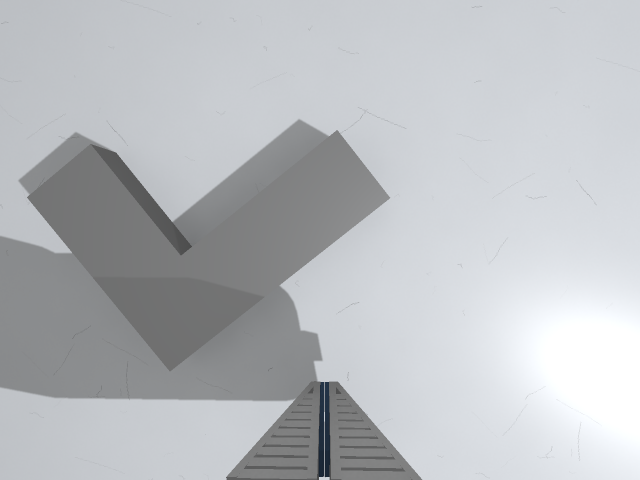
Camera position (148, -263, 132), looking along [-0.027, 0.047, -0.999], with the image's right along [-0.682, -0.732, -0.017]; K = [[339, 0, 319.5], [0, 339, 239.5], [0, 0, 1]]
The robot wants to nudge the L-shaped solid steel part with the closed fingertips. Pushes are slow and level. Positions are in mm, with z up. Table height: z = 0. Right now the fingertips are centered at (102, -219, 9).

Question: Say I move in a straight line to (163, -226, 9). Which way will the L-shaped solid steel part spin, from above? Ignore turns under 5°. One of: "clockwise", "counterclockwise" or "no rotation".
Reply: no rotation

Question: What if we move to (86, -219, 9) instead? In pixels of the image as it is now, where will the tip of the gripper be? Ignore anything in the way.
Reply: (352, 423)

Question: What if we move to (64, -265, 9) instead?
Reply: (484, 385)
